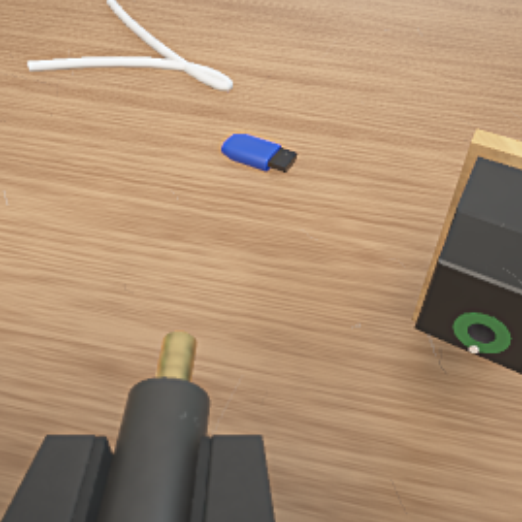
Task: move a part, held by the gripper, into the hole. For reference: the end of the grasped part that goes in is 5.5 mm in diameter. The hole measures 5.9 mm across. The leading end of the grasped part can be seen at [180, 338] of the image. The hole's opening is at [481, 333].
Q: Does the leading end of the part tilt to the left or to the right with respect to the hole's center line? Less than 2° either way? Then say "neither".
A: left
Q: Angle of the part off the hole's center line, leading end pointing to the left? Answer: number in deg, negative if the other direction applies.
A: 27
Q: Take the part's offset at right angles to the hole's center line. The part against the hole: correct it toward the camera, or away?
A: away
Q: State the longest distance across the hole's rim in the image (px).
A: 30
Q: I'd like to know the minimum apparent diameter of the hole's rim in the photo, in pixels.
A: 18
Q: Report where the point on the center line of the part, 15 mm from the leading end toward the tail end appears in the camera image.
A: [164, 427]
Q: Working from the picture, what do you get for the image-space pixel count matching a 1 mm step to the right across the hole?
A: 4.9
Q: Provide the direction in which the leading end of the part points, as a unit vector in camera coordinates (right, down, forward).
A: [0.00, -0.61, 0.79]
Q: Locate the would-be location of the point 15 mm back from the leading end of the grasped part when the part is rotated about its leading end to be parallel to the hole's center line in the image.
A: [117, 415]
